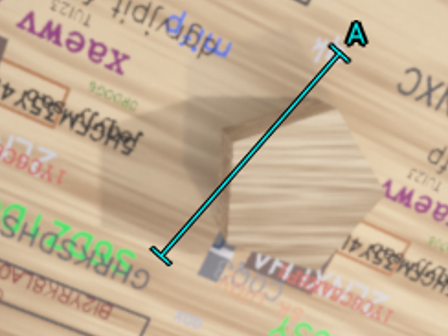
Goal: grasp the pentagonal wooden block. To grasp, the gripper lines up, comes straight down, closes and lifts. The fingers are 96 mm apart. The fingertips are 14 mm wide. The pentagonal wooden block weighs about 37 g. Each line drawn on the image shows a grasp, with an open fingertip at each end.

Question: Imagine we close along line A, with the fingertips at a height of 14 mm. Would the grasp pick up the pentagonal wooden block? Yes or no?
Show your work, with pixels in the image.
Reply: Open fingertips: (160, 256) and (339, 53)
Way in: clear.
The fingers overlap it by 12 mm from their tips.
They meet a corner or a slope.
That's too steep for friction to hold.
Answer: No
